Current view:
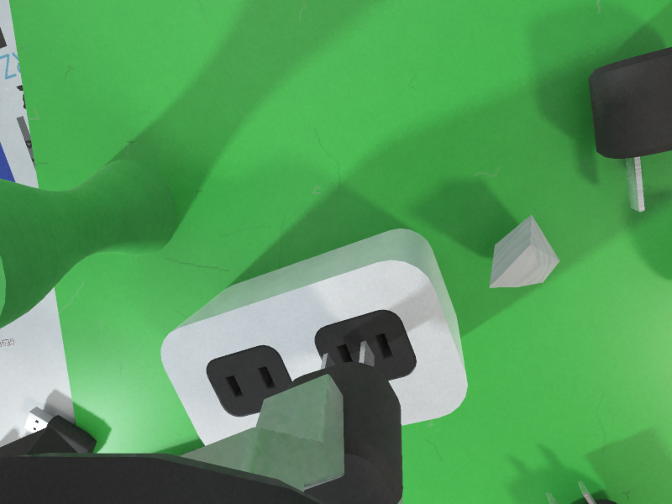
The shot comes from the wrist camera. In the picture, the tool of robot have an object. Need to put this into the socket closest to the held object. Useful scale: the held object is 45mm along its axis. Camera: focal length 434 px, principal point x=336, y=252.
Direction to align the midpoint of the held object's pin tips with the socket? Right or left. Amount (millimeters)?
4.3 mm right
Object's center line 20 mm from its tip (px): x=342, y=404
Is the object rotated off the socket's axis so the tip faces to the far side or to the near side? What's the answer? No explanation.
Near side
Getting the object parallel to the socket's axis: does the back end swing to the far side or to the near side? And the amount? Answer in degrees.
9° to the near side
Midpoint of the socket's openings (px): x=364, y=351
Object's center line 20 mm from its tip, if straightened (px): x=335, y=391
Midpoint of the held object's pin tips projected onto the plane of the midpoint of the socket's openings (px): x=350, y=350
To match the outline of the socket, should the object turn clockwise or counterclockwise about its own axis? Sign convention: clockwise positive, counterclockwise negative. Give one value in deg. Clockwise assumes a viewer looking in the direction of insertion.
3
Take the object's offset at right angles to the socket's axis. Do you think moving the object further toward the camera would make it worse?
No
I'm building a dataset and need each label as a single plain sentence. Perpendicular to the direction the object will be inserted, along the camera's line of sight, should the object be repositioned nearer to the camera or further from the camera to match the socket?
It should be repositioned nearer to the camera.
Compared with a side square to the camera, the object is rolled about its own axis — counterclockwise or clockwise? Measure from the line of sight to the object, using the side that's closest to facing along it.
Counterclockwise
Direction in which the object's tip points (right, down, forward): [0.11, -0.45, 0.89]
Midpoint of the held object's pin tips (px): x=348, y=354
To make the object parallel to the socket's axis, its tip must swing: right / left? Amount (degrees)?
7° right
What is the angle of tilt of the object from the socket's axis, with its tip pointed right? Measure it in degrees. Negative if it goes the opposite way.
-7
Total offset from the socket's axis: 4.4 mm
